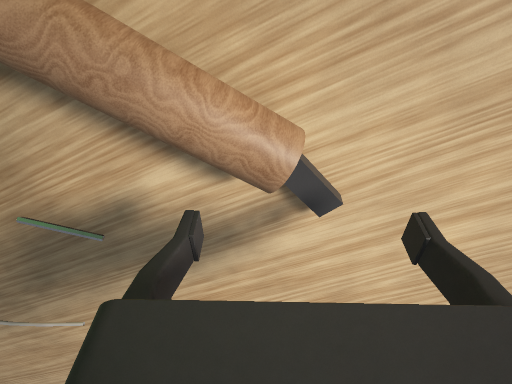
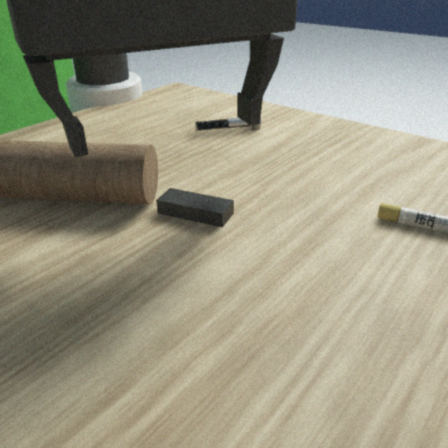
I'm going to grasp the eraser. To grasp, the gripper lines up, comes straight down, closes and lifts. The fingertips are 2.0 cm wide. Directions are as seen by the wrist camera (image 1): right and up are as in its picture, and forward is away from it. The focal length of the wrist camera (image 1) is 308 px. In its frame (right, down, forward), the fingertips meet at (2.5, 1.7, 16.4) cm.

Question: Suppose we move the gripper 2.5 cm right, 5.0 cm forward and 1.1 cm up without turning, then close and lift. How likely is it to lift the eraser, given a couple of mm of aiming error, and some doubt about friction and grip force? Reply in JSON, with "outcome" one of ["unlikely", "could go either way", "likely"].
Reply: {"outcome": "could go either way"}

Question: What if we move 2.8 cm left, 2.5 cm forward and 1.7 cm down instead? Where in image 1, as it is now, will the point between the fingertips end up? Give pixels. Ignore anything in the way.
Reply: (251, 248)

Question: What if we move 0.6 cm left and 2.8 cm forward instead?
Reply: (285, 219)

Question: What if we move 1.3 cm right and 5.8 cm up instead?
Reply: (328, 114)

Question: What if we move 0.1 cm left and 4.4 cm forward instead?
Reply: (291, 217)

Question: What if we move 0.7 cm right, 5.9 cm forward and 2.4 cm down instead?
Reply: (299, 248)

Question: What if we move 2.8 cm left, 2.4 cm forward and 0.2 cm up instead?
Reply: (251, 217)

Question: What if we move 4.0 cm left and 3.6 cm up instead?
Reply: (227, 157)

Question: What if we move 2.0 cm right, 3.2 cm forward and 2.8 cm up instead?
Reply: (326, 174)
